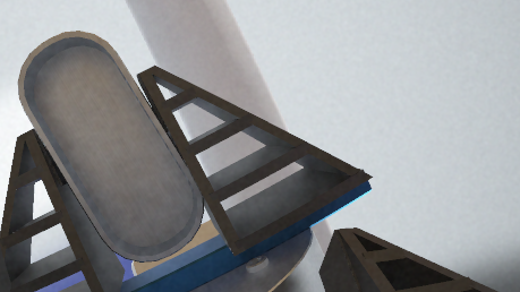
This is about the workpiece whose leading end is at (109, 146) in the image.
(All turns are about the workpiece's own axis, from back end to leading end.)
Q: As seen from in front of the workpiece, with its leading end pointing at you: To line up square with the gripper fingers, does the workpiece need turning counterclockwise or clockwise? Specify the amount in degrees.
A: clockwise, 4°

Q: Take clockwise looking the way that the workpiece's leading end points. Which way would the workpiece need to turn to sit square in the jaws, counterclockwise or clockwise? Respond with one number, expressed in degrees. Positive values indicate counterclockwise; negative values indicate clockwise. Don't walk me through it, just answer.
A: +4
